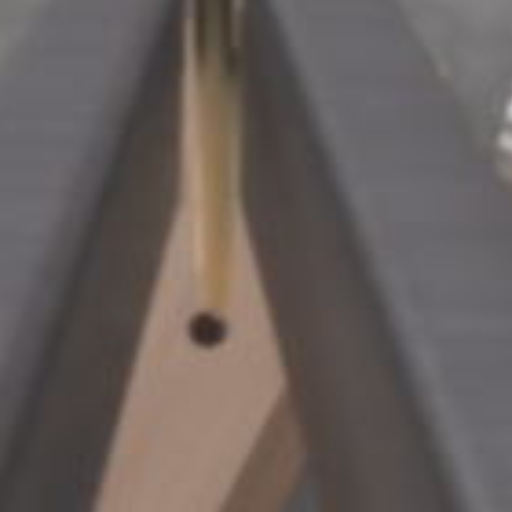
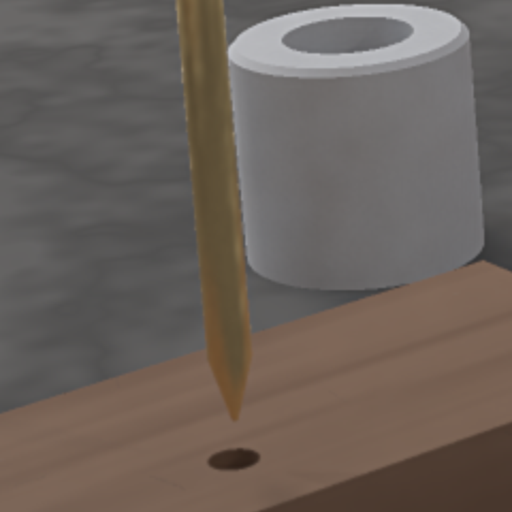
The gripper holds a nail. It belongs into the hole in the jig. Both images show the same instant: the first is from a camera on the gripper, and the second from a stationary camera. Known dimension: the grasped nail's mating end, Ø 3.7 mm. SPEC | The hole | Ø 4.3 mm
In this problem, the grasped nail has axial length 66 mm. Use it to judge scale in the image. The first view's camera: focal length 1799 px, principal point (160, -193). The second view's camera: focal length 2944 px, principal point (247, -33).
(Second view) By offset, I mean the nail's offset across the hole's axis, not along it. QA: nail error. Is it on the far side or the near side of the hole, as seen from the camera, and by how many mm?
Near side, 1 mm
